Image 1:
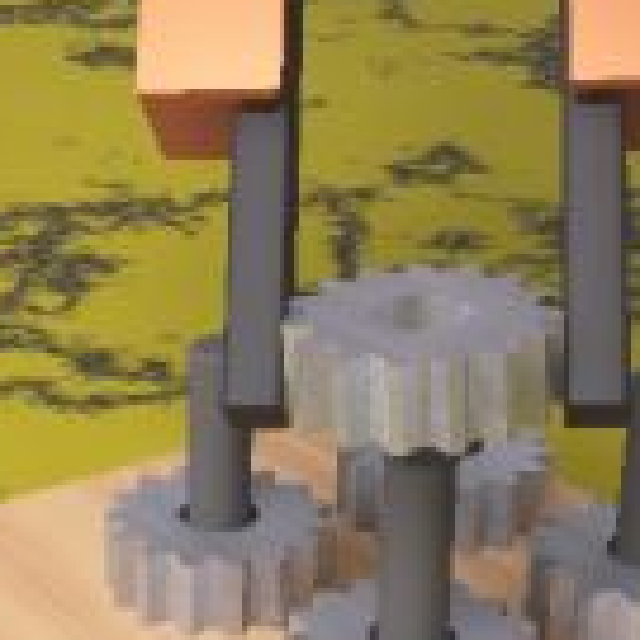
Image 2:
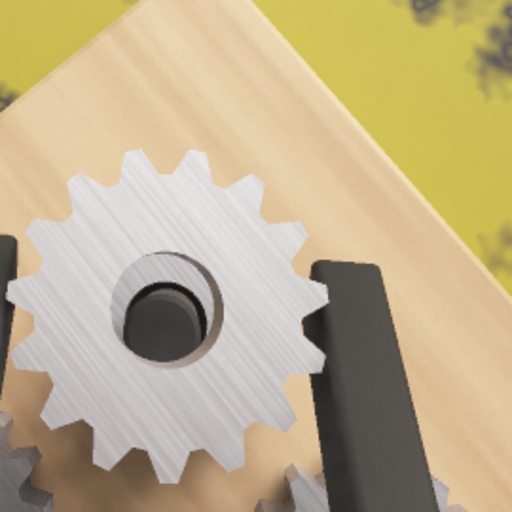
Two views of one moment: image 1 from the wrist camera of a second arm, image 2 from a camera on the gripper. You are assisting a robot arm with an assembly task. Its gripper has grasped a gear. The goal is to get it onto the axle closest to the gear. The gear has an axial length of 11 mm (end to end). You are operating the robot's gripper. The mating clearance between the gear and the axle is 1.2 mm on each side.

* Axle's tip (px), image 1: [421, 452]
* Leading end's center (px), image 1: [423, 397]
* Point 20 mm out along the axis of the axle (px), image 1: [429, 301]
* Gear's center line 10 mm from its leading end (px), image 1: [421, 320]
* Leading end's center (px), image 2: [161, 307]
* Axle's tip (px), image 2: [161, 334]
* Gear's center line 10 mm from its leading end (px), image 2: [166, 309]
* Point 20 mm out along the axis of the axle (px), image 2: [157, 344]
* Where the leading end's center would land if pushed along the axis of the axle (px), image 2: [163, 305]
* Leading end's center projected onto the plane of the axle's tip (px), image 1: [420, 464]
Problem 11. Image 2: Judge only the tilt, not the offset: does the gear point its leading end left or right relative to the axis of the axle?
Left
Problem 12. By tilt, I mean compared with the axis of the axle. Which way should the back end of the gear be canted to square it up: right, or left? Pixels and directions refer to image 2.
It should be canted left.
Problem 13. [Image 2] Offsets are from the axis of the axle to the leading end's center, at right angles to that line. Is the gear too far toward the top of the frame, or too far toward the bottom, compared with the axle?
Too far toward the top
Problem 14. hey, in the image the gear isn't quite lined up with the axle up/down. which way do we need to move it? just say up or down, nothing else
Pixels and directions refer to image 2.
down
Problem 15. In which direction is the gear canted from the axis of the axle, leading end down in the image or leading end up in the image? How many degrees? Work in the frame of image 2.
1° down
